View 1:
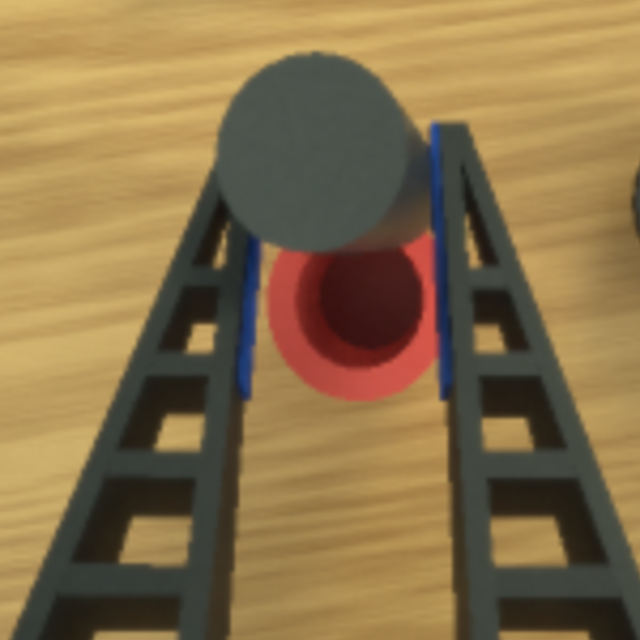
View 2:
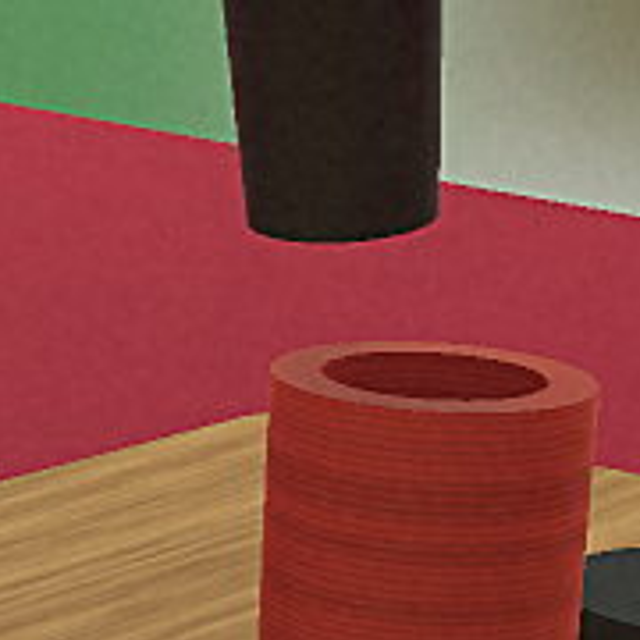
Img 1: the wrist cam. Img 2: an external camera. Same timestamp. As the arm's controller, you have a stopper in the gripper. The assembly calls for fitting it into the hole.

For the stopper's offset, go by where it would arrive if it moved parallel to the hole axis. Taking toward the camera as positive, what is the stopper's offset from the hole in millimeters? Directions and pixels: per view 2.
-10.7 mm

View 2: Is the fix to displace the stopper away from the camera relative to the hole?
No

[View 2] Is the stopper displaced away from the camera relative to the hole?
Yes

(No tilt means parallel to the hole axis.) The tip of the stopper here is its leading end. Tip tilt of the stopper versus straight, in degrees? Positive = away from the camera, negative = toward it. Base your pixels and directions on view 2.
+6.2°

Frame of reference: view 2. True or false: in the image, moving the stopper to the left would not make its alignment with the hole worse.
False

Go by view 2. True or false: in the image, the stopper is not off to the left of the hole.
False

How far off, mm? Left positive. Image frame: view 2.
7.1 mm

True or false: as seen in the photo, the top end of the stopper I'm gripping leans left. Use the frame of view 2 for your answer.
True

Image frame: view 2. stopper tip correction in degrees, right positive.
-5.7
